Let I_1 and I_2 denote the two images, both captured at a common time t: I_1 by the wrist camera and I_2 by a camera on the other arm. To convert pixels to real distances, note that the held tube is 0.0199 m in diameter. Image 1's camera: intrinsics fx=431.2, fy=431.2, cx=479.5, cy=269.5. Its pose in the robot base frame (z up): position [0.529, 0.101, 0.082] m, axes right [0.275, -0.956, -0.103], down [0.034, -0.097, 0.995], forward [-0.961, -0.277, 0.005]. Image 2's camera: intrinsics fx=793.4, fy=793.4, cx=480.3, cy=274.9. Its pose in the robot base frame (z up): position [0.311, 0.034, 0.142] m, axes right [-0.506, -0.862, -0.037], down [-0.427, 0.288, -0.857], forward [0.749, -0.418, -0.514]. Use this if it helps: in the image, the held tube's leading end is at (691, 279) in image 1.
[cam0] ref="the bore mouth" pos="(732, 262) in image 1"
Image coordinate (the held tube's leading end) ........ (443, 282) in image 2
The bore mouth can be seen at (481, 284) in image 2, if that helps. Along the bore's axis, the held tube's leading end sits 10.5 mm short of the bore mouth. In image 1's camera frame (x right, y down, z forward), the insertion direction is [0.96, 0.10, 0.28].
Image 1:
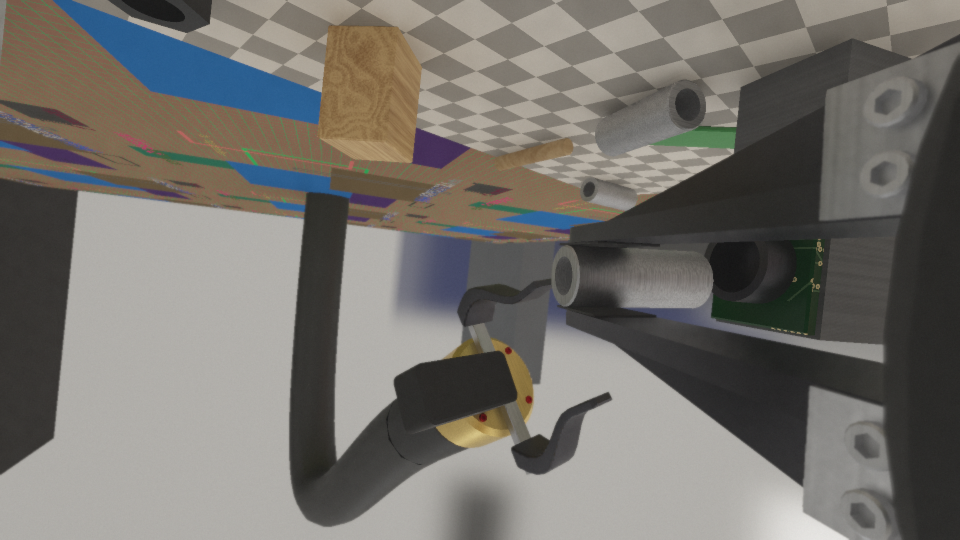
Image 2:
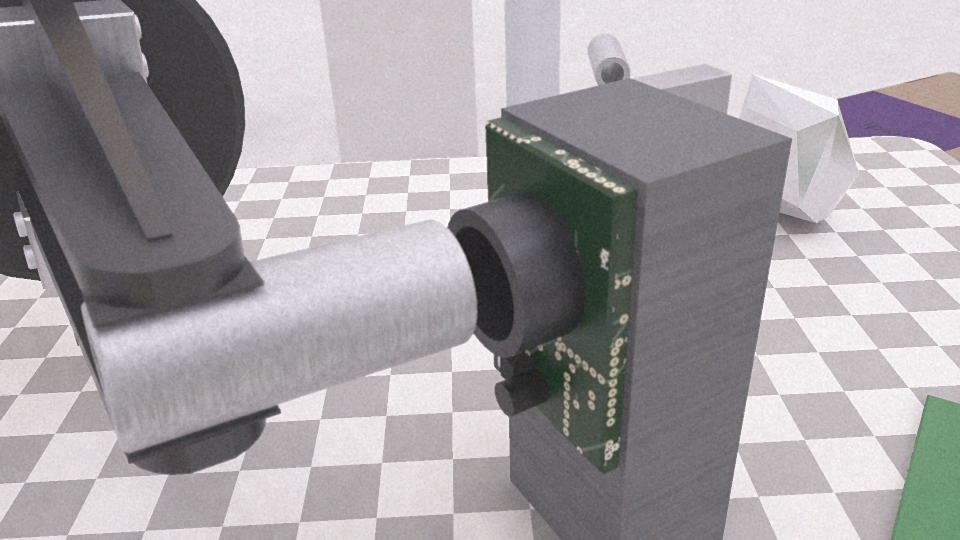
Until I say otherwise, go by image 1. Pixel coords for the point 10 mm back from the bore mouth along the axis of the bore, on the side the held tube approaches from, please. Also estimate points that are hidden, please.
(709, 259)

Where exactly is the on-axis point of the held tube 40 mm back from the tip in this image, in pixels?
(588, 276)

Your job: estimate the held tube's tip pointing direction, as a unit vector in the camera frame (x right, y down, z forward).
[0.97, 0.03, 0.26]

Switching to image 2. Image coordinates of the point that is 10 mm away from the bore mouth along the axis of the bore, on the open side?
(429, 302)

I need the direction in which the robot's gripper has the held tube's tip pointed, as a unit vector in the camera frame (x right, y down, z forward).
[0.85, -0.24, 0.47]

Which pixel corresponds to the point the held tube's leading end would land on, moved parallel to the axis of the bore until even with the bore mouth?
(501, 263)

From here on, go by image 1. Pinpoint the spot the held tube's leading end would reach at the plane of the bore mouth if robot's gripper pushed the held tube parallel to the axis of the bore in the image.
(715, 282)

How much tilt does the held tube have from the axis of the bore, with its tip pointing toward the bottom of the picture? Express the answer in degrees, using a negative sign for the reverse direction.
-4

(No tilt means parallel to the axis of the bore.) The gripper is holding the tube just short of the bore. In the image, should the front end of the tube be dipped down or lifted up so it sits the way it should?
down

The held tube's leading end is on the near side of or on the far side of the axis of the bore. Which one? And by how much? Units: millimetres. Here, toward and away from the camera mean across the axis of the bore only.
Far side, 6.1 mm

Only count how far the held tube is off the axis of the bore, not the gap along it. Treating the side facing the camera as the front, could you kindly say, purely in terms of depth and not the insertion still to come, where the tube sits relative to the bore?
Behind it

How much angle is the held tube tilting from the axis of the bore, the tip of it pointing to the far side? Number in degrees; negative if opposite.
-1
